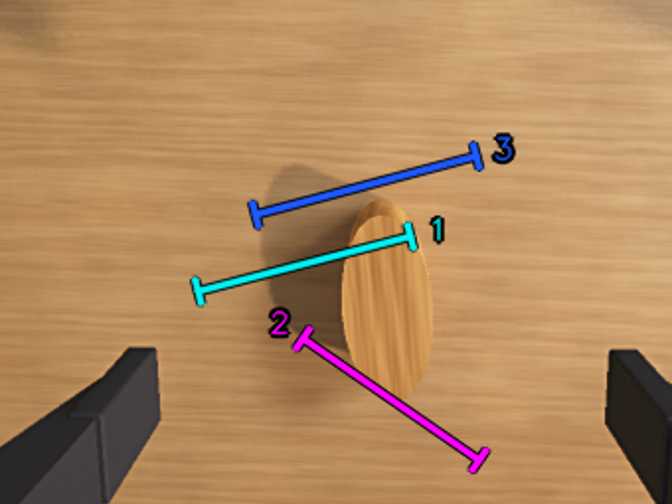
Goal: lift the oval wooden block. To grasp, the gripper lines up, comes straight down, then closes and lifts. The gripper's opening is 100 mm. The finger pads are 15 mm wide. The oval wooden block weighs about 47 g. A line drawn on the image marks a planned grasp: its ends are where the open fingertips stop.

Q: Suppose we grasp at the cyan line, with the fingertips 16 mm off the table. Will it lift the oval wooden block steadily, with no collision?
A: No.
